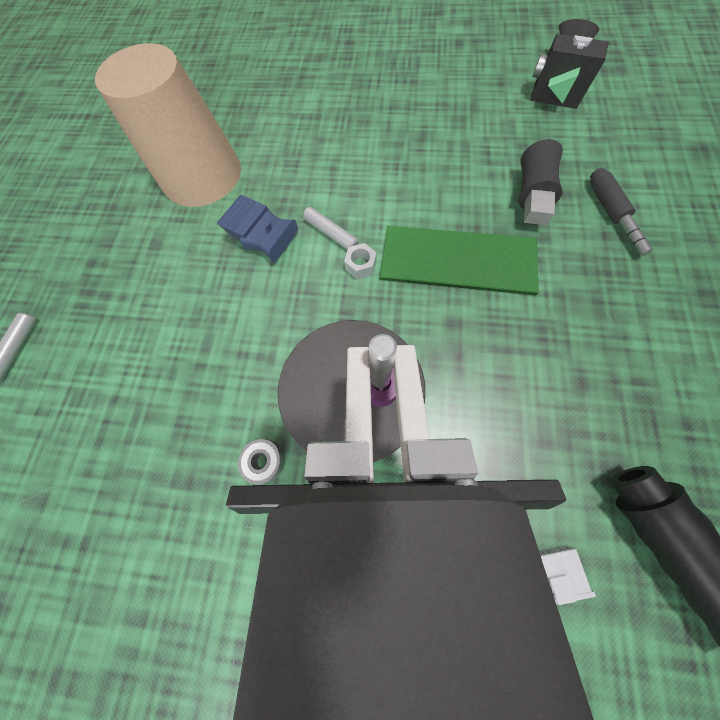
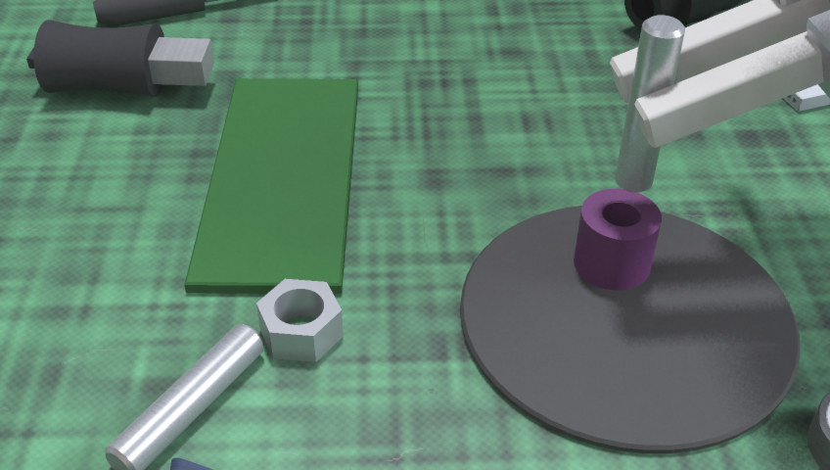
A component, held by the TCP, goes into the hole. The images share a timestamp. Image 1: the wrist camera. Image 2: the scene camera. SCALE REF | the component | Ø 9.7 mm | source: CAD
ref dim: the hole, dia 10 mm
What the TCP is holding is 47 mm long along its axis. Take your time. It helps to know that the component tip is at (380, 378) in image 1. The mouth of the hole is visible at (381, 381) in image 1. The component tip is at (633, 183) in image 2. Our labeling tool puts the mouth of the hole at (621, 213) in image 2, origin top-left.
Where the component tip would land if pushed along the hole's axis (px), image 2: (626, 215)
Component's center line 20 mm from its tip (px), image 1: (381, 367)
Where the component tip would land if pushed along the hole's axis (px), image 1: (379, 383)

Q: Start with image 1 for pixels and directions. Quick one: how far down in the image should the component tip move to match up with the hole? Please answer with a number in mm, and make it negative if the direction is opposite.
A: -1
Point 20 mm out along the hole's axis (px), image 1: (382, 371)
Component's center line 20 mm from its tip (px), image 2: (645, 119)

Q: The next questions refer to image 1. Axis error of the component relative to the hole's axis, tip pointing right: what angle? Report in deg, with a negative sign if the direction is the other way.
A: 0
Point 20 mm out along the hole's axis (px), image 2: (632, 153)

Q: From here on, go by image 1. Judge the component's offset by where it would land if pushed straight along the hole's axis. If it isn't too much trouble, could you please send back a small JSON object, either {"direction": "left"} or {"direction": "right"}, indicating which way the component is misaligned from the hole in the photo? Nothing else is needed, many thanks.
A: {"direction": "left"}
